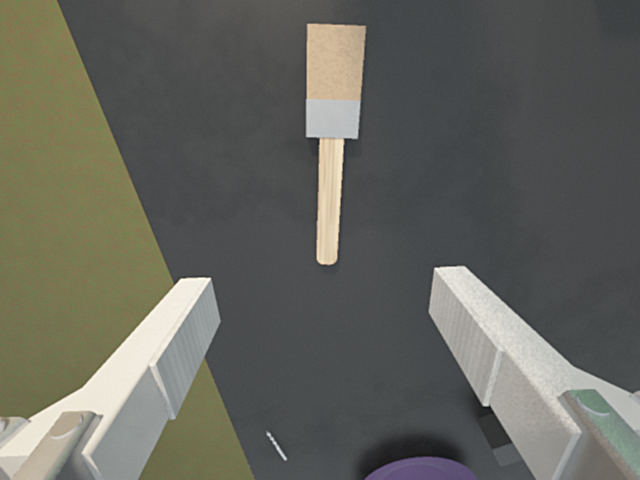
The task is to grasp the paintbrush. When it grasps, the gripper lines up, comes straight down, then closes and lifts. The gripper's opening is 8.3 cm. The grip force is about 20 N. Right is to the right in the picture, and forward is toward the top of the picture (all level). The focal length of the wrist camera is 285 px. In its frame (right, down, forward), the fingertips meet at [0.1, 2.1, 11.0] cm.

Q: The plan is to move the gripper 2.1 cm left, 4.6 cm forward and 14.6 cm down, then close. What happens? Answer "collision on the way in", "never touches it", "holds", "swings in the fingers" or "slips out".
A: collision on the way in
